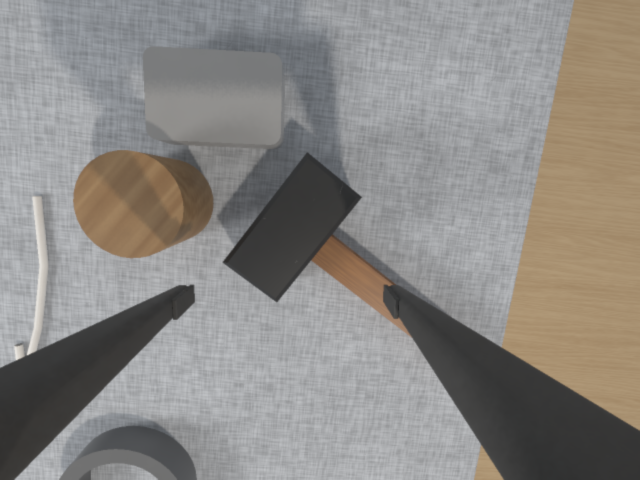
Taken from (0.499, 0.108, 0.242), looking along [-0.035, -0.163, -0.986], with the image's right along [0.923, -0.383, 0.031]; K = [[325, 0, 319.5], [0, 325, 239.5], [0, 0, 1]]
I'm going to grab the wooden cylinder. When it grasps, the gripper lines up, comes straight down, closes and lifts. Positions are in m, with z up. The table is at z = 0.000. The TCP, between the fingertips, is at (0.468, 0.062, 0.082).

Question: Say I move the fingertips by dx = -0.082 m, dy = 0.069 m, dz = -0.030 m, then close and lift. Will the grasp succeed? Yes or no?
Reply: Yes

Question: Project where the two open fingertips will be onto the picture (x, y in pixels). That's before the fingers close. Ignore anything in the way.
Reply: (29, 223) and (198, 224)

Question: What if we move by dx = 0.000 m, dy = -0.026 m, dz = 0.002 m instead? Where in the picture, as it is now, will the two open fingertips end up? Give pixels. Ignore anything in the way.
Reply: (216, 339) and (401, 338)

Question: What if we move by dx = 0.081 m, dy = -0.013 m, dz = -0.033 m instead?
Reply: (346, 244) and (501, 244)

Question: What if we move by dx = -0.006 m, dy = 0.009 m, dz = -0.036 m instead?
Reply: (200, 264) and (356, 264)

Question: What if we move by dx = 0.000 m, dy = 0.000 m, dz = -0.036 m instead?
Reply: (215, 274) and (370, 274)

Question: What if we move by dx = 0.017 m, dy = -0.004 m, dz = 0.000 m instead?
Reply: (229, 288) and (416, 288)

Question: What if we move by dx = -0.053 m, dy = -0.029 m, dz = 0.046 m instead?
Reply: (60, 449) and (308, 445)

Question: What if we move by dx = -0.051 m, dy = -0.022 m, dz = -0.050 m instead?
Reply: (166, 326) and (308, 325)
